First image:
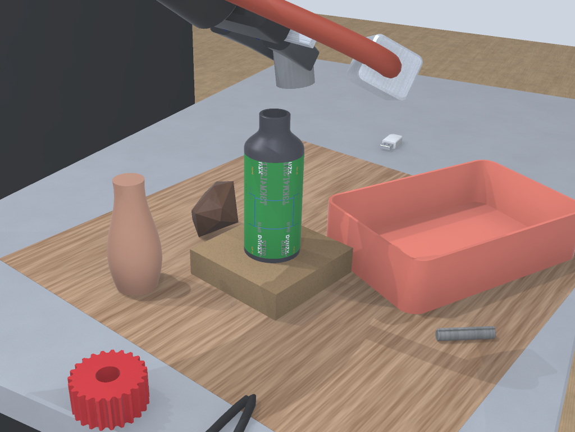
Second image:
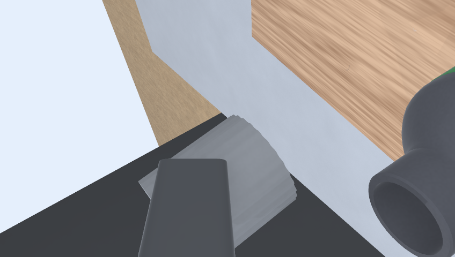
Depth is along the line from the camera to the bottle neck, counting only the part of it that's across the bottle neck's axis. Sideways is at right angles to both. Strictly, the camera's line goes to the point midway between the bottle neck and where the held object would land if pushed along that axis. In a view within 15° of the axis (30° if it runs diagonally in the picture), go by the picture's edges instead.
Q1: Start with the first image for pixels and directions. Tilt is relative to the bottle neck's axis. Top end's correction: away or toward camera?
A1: toward

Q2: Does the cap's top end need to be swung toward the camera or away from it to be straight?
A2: The top end needs to be swung toward the camera.

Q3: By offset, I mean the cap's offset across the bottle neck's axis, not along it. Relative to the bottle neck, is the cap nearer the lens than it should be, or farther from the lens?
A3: Farther

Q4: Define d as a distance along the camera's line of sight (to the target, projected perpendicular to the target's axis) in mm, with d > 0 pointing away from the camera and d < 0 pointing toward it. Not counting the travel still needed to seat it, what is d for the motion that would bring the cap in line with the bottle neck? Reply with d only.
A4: -37.7

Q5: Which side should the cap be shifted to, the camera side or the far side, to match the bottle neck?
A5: The camera side, 37.7 mm.

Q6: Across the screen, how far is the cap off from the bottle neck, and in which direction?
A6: 15.0 mm to the right

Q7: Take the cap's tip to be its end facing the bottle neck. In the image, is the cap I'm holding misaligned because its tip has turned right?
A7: Yes

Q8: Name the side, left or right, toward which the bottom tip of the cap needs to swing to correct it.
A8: left
